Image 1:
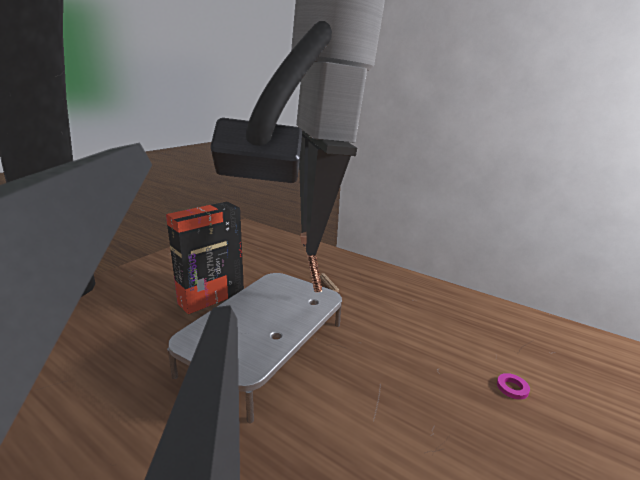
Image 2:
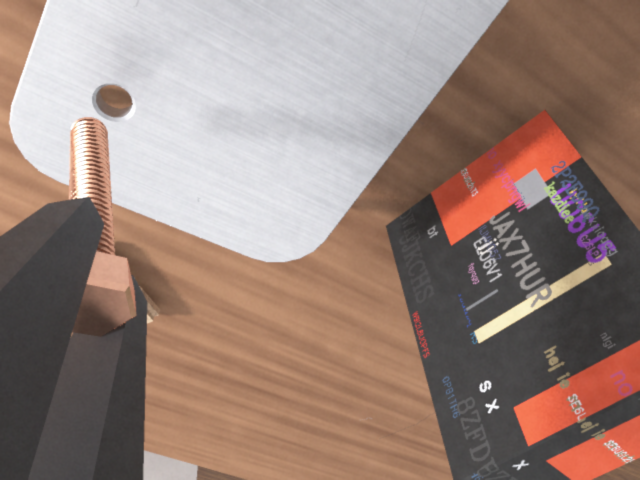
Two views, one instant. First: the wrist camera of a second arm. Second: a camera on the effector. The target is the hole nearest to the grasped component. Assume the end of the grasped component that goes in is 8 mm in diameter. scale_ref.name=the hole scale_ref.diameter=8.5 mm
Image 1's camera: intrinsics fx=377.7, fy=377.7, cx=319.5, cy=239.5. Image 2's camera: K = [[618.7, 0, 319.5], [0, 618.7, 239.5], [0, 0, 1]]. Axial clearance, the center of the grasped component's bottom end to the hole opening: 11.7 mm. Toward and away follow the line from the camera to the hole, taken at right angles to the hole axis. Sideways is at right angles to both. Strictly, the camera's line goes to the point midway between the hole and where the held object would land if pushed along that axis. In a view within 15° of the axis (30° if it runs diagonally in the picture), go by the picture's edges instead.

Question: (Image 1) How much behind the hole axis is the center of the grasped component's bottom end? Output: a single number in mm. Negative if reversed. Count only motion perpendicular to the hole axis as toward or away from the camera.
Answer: 1.1

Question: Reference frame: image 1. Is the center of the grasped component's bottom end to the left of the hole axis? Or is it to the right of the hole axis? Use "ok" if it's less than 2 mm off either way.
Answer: Right

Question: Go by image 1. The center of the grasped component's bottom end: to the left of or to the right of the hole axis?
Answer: Right

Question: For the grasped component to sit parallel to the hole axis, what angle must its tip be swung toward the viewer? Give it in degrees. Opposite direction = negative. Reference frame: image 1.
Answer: -2

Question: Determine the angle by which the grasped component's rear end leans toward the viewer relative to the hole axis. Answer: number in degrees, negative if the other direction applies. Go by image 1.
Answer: -2
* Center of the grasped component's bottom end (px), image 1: [318, 290]
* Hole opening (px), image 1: [313, 302]
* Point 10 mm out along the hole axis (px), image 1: [314, 292]
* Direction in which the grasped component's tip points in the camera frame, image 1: [0.16, 0.92, 0.36]
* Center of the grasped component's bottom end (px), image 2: [89, 131]
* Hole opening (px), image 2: [113, 103]
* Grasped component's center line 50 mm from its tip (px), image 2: [92, 287]
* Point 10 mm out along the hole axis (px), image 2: [105, 123]
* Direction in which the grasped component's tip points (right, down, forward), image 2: [-0.28, -0.64, 0.71]
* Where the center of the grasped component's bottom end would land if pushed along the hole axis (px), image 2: [99, 107]
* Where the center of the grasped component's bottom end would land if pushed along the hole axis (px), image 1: [317, 301]
